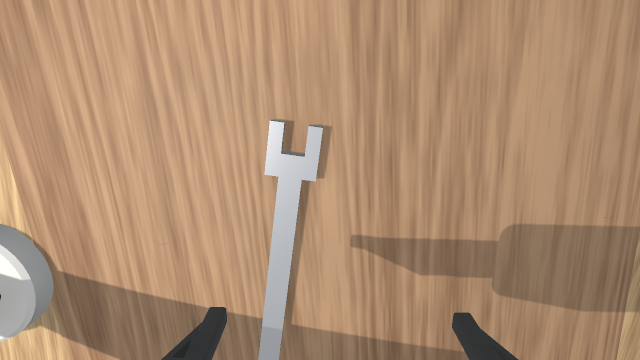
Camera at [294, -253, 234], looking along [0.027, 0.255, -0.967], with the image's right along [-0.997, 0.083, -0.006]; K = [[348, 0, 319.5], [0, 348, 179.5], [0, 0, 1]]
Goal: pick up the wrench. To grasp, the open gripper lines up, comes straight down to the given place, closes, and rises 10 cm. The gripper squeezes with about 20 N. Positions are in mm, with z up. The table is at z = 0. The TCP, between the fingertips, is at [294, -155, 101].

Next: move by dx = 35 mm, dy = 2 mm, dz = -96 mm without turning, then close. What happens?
It's held firmly, and lifts cleanly.

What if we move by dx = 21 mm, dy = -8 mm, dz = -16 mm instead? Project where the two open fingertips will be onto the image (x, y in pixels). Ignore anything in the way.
[189, 281] and [395, 286]

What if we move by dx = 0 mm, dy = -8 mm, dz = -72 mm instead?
[255, 232] and [411, 235]
